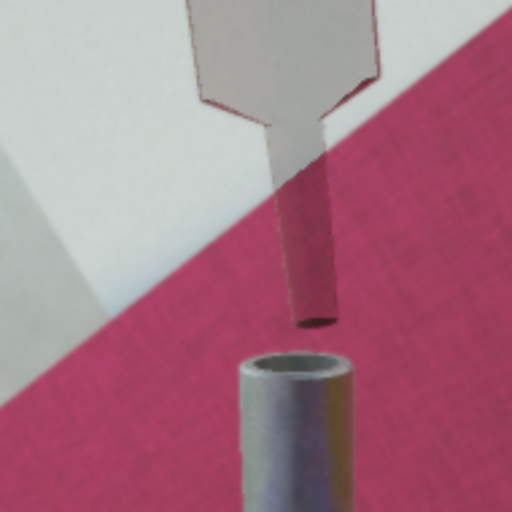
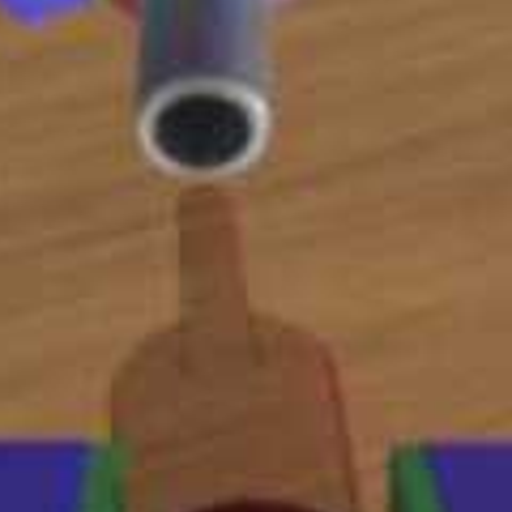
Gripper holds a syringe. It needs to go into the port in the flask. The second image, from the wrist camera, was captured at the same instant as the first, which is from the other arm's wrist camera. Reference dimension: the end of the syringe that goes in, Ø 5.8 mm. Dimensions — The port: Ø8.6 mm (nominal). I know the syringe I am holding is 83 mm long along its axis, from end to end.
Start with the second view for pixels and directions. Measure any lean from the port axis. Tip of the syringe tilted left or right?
Left

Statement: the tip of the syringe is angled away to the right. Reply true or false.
false

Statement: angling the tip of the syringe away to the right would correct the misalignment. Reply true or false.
true

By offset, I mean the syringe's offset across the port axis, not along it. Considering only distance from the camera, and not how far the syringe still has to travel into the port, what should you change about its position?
Move it closer to the camera

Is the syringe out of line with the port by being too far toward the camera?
No

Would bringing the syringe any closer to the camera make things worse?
No

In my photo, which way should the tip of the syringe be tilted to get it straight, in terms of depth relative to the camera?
Toward the camera

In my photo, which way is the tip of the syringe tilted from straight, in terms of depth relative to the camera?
Away from the camera
